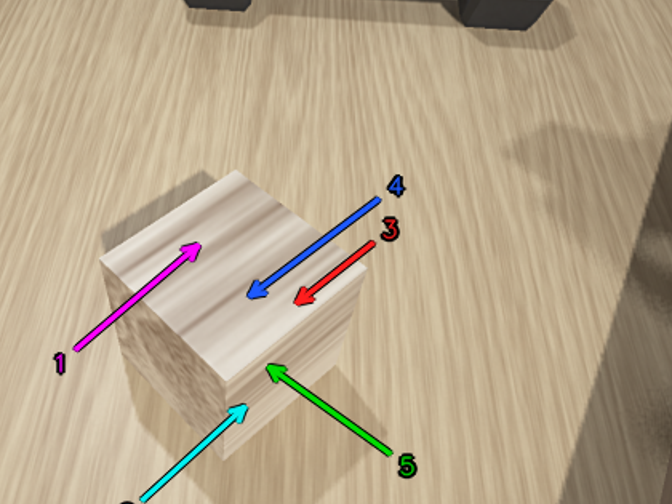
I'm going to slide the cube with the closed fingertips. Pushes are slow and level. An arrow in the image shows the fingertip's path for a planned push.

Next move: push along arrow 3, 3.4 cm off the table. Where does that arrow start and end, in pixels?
From (372, 243) to (297, 302)

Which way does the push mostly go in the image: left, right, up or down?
left

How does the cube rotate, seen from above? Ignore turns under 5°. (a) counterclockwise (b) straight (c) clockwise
c
